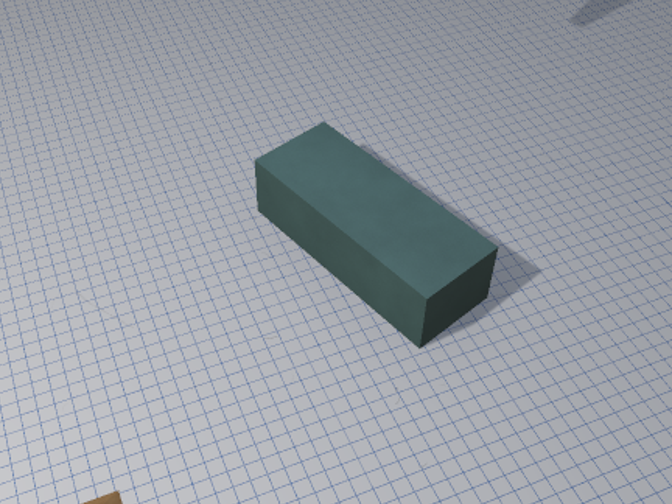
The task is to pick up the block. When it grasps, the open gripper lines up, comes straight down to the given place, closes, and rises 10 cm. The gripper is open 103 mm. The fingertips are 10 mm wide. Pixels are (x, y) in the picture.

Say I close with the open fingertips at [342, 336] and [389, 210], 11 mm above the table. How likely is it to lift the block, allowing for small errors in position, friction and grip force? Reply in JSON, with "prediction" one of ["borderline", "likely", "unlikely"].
{"prediction": "borderline"}
